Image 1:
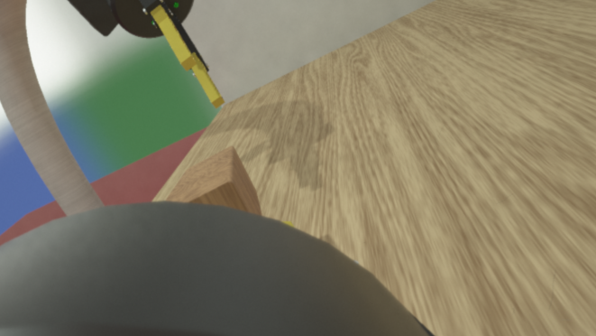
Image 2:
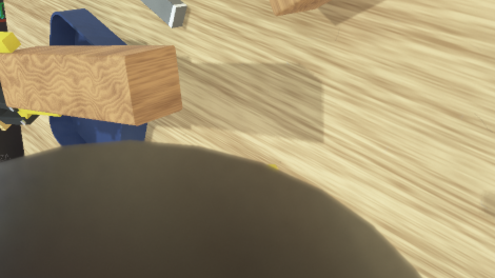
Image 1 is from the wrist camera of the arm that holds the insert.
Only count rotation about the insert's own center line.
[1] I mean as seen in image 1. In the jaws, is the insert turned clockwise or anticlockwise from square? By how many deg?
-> 27 degrees anticlockwise

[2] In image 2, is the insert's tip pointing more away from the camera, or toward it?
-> Toward
